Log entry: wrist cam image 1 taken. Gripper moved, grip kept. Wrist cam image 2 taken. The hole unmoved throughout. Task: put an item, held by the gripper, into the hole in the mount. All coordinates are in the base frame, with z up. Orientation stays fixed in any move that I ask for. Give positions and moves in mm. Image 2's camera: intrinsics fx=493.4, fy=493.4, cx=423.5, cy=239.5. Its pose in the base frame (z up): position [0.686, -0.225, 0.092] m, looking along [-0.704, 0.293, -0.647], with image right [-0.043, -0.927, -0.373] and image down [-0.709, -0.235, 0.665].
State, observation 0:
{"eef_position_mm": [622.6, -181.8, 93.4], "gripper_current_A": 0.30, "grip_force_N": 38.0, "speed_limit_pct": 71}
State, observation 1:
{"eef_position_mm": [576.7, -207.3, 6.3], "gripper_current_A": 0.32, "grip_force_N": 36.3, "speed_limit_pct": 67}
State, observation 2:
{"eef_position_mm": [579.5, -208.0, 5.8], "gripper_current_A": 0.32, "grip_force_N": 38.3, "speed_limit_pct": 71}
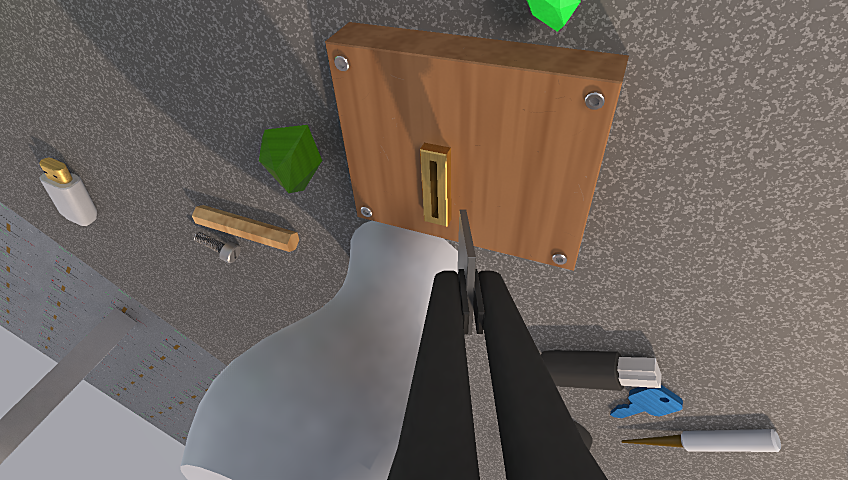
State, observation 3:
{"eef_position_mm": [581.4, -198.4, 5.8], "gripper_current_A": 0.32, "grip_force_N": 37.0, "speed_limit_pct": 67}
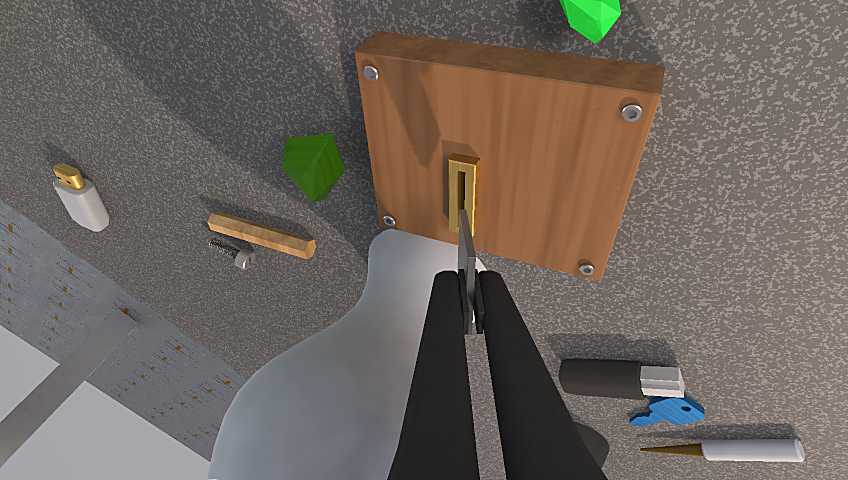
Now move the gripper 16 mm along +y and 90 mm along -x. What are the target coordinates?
[491.4, -182.4, 5.8]
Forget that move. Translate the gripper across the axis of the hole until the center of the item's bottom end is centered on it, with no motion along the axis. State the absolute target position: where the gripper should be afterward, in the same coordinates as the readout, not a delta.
[586.9, -193.4, 5.8]
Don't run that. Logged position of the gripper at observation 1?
[576.7, -207.3, 6.3]
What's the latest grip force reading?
37.0 N
